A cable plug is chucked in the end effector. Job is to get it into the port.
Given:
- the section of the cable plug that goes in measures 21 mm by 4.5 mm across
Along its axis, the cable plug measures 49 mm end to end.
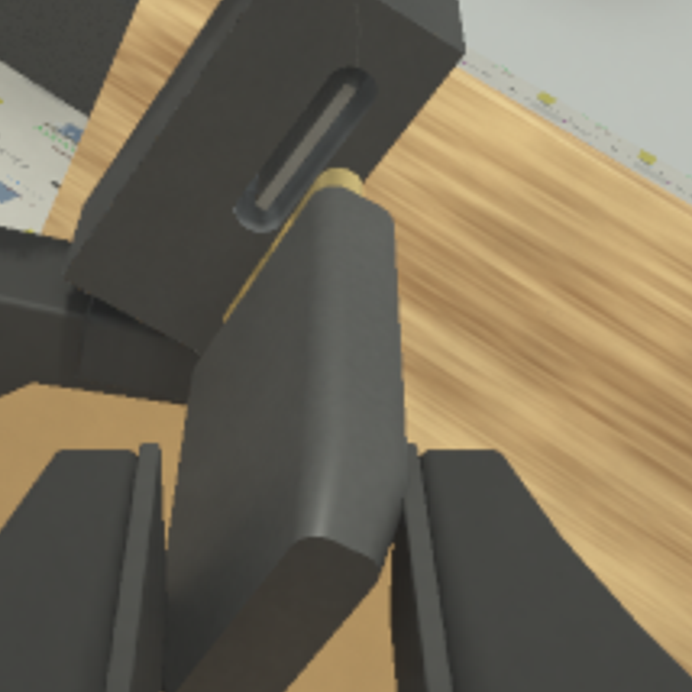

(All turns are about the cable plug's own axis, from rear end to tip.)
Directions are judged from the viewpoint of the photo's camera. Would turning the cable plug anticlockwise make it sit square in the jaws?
yes

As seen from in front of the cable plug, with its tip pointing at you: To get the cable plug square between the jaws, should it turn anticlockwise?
no
